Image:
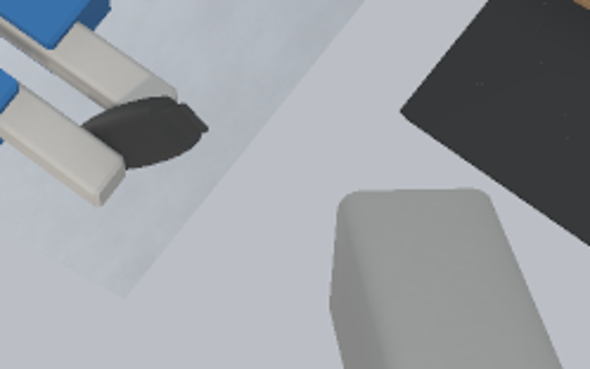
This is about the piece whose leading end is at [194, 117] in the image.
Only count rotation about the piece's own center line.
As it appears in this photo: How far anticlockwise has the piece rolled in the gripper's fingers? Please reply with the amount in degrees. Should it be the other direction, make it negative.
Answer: -6

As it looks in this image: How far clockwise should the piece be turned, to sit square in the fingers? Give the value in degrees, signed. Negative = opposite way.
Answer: -6

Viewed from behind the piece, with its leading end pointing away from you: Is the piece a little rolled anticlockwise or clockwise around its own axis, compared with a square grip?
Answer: anticlockwise
